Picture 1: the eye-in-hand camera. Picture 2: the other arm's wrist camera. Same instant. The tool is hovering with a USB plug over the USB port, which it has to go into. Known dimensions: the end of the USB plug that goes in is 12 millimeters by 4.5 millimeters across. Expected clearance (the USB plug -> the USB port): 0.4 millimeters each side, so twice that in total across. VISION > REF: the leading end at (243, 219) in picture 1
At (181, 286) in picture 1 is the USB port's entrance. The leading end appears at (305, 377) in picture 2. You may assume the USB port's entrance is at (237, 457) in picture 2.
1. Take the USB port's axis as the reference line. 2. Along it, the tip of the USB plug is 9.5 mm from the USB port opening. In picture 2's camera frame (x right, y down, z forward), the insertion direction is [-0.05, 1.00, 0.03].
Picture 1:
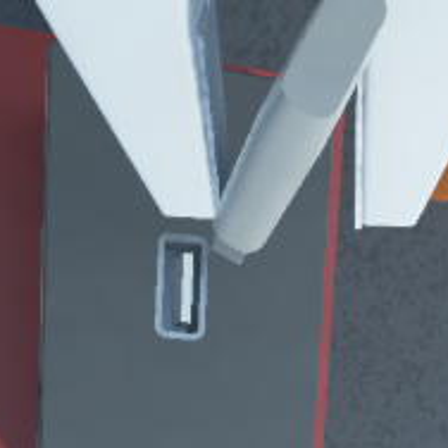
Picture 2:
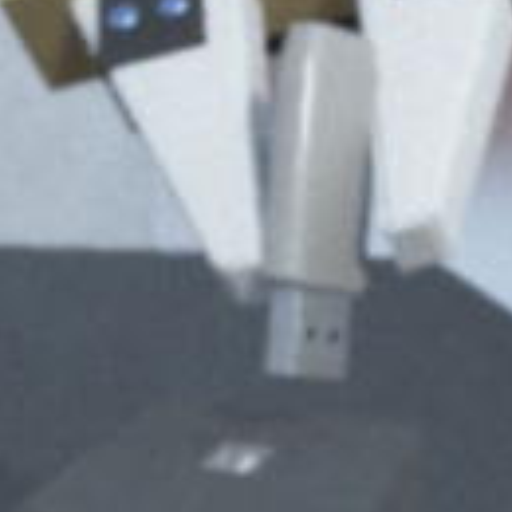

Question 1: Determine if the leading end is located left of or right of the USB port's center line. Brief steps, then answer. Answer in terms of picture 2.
Leading end at (305, 377), USB port at (237, 457)
Gap along the axis ≈ 9.5 mm
Pushed straight in, it lands at (301, 448)
Its miss has a component of 63.2 px right
Scale that way ≈ 7.58 px/mm
Offset = 63.2 / 7.58 = 8.3 mm
Final answer: Right

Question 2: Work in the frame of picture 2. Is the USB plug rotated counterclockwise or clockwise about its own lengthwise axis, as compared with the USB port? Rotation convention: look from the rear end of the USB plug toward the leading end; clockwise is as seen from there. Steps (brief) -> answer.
Across its leading end, its midline runs from (291, 376) to (318, 378)
Matched to the USB port, that would run from (288, 376) to (321, 379)
So it's rolled about 26° clockwise
Final answer: Clockwise

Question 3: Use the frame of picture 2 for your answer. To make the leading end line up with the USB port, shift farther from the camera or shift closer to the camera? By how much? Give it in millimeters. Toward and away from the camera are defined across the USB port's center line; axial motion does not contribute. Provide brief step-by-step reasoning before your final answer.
Leading end at (305, 377), USB port at (237, 457)
Gap along the axis ≈ 9.5 mm
Pushed straight in, it lands at (301, 448)
Its miss has a component of 12.9 px farther from the camera
Scale that way ≈ 1.77 px/mm
Offset = 12.9 / 1.77 = 7.3 mm
Final answer: Closer, 7.3 mm

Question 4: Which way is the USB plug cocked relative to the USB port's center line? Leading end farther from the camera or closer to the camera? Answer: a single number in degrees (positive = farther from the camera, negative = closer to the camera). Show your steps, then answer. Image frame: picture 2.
If it were straight, the USB plug would be seen about 79° from end-on
It's seen about 91° from end-on
Its rear end leans 91 - 79 = 12° farther from the camera, so its leading end points closer to the camera
Final answer: -12

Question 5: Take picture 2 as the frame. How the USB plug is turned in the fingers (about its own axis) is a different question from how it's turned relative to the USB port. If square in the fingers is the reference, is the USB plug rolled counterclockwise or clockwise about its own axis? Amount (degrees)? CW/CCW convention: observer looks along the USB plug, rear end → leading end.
Clockwise, 24 degrees

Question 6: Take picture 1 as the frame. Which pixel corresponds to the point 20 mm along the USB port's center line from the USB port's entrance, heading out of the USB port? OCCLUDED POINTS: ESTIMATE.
(202, 273)

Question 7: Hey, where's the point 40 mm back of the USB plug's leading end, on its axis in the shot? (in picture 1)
(317, 80)

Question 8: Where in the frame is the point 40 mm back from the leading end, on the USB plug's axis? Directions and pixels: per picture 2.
(329, 82)

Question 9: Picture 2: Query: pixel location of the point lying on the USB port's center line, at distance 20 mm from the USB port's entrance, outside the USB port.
(245, 304)

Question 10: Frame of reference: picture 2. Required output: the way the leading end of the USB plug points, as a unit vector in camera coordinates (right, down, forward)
[-0.08, 0.98, -0.17]

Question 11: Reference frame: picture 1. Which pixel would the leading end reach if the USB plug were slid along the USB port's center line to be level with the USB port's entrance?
(231, 229)

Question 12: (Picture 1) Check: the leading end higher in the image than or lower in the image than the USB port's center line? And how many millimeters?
Higher, 8.2 mm
